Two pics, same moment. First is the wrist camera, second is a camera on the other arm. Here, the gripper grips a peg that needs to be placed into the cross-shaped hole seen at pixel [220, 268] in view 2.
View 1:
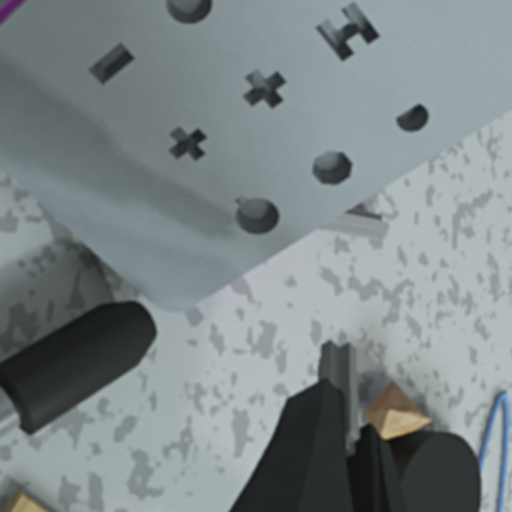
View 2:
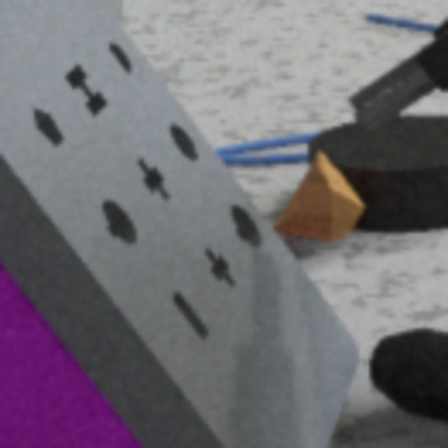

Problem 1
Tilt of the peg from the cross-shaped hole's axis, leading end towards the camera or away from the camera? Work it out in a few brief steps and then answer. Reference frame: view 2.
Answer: If it were straight, the peg would be seen about 74° from end-on
It's seen about 65° from end-on
Its rear end leans 74 - 65 = 9° towards the camera, so its leading end points away from the camera
Answer: away
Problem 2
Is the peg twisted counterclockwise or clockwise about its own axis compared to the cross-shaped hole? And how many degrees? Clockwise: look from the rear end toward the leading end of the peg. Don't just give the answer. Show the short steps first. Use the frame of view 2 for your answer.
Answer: Across its leading end, its midline runs from [349, 100] to [370, 127]
Matched to the cross-shaped hole, that would run from [349, 100] to [370, 127]
So it's rolled about 0°
Answer: 0 degrees
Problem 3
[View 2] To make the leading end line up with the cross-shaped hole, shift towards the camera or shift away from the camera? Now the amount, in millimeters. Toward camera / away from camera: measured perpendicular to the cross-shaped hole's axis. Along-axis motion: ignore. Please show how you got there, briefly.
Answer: View 2: leading end at [359, 114], cross-shaped hole at [220, 268]
View 1: leading end at [337, 352], cross-shaped hole at [187, 143]
Let g be the gap along the axis, d the offset away from view 2's camera, and s the offset downward in view 2
s ≈ -8.8 mm
In view 2 it looks 36.5 mm out along the axis: 0.93 g + 0.38 d + 0.01 s = 36.5
In view 1 it looks 34.7 mm across the axis (right is positive): 0.66 d - 0.75 s = 34.7
Solving: g = 21.9 mm, d = 42.6 mm
Answer: 42.6 mm towards
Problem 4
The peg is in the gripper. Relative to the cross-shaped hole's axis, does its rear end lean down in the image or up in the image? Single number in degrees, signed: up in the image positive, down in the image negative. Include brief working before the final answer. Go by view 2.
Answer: Leading end at [359, 114]
10 mm back along its center line: [402, 86]
If it were straight, that would be at [404, 84]
The difference has a component of 0.6 px down in the image
At about 5.57 px/mm, that's 0.6 / 5.57 = 0.1 mm
Its rear end leans asin(0.1 / 10) = 1° that way, so its leading end points up in the image
Answer: -1
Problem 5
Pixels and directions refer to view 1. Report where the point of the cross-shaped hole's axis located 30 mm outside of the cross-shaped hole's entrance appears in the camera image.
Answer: [170, 237]
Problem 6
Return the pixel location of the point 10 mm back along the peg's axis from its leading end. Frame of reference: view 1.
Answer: [337, 386]
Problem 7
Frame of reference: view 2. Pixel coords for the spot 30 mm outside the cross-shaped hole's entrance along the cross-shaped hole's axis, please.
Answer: [365, 172]
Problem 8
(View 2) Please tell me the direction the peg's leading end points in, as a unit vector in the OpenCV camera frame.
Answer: [-0.73, 0.49, 0.47]
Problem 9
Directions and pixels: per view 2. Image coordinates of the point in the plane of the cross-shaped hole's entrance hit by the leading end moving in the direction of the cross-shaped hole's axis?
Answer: [264, 178]
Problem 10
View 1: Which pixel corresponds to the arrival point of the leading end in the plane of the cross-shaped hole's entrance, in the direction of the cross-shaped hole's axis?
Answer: [329, 279]
